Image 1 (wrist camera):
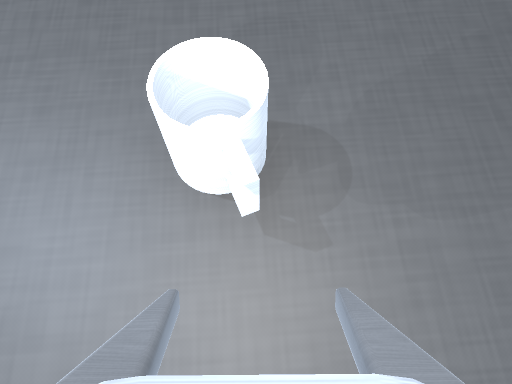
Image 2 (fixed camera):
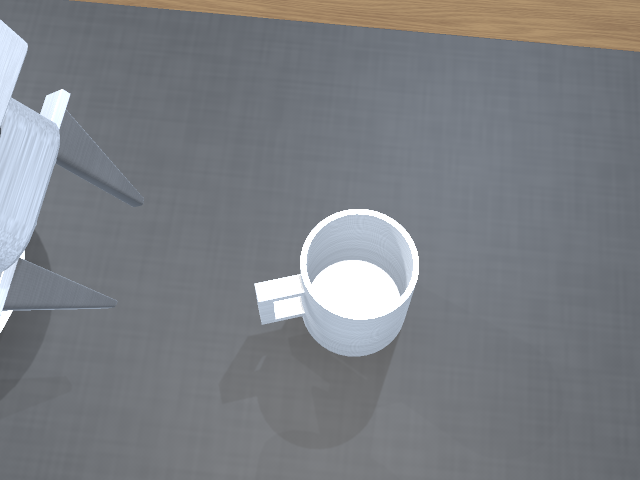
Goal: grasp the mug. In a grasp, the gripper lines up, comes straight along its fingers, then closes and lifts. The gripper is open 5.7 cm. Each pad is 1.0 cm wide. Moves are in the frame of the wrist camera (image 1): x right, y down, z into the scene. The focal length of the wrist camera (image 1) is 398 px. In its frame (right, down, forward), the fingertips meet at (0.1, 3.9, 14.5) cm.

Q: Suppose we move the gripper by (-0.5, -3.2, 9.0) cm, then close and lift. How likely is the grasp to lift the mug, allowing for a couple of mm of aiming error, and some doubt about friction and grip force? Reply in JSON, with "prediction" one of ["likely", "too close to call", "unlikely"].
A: {"prediction": "unlikely"}

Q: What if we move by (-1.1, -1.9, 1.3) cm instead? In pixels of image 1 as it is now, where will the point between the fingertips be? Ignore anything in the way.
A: (229, 242)

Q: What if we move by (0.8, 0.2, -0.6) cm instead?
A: (281, 309)
